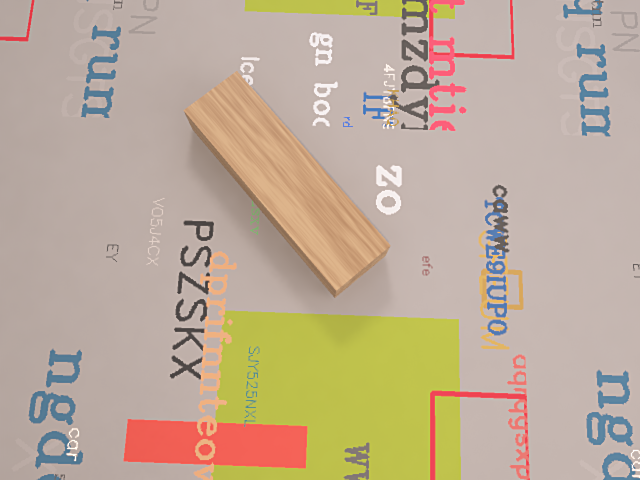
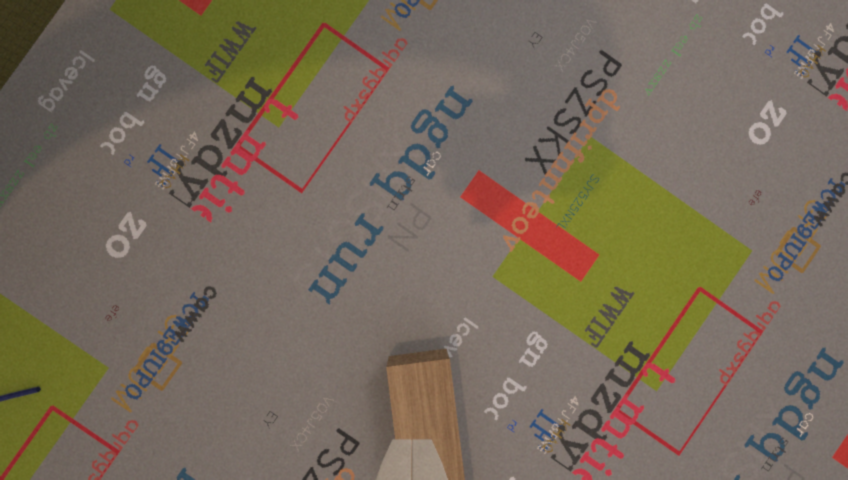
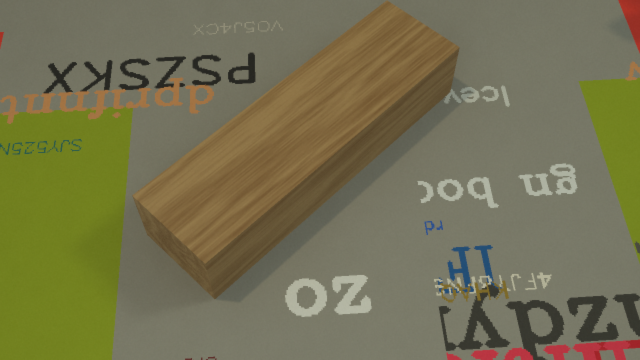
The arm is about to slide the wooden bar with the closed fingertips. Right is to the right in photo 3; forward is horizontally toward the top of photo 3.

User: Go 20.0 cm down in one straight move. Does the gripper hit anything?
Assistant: No
